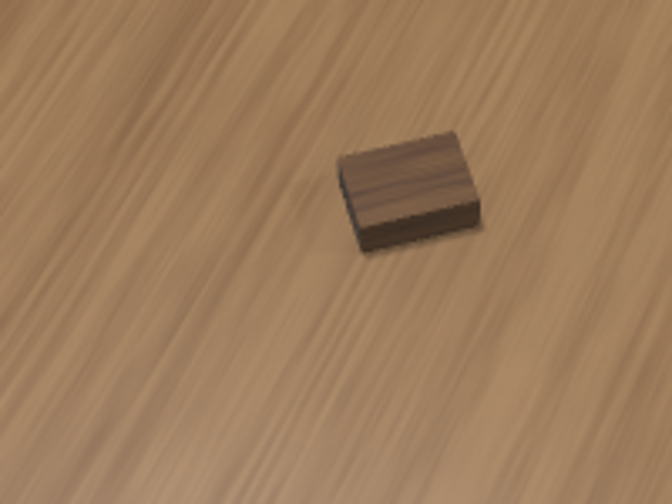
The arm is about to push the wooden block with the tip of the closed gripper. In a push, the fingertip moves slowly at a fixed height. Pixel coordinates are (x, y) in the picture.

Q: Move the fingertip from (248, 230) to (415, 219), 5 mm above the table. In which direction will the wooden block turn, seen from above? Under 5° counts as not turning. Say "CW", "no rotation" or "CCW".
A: CCW
